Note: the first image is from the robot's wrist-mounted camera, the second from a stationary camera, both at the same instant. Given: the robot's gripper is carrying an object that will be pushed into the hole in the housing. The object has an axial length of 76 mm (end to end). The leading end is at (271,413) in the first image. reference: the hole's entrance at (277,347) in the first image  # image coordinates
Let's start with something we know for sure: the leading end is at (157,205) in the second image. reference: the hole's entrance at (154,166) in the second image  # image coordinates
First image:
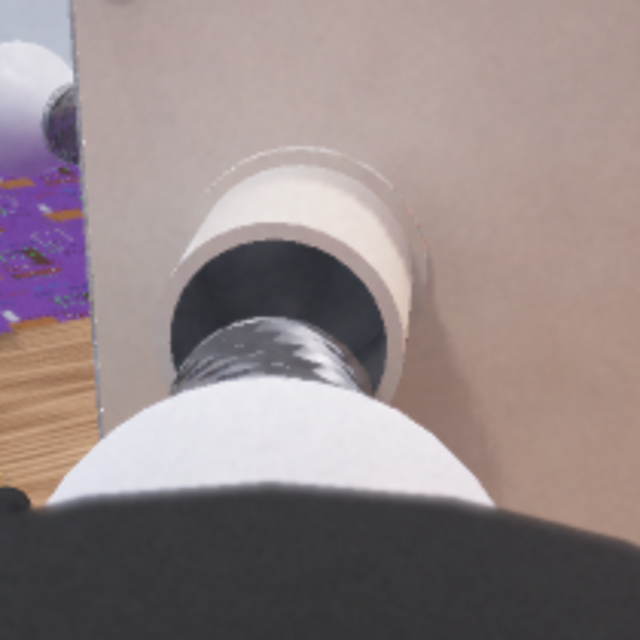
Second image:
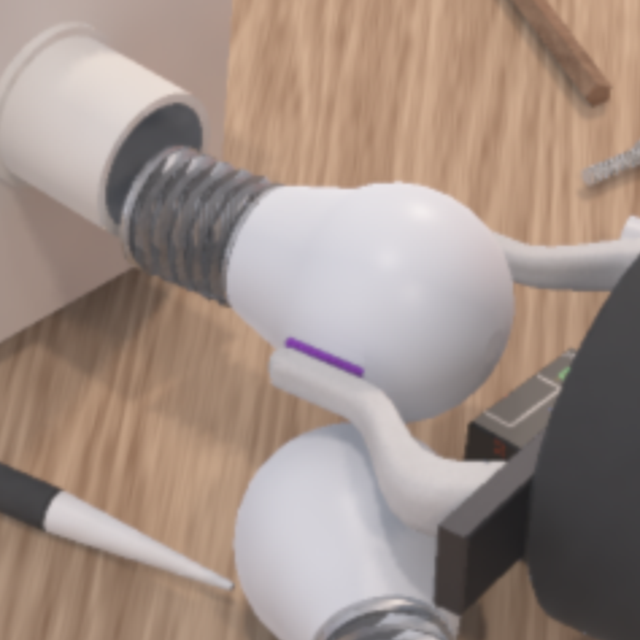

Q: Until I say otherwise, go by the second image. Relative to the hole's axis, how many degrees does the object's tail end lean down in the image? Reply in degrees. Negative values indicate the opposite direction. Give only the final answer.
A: -7
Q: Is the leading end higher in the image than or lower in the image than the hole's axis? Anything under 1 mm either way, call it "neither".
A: lower
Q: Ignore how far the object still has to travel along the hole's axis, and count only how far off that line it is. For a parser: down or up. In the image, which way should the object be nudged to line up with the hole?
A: up
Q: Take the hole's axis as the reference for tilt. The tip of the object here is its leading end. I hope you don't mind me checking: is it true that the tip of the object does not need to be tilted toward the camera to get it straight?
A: Yes
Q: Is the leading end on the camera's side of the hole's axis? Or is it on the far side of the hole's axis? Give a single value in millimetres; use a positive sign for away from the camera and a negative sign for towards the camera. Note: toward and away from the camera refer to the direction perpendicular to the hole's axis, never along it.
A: 5
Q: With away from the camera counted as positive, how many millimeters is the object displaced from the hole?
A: 5 mm
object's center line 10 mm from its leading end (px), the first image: (270,444)
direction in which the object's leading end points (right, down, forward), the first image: [0.00, -0.45, 0.89]
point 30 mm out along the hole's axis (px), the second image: (269,234)
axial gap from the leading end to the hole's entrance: 2 mm
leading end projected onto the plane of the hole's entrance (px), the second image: (150,201)
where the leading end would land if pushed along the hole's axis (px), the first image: (272,407)
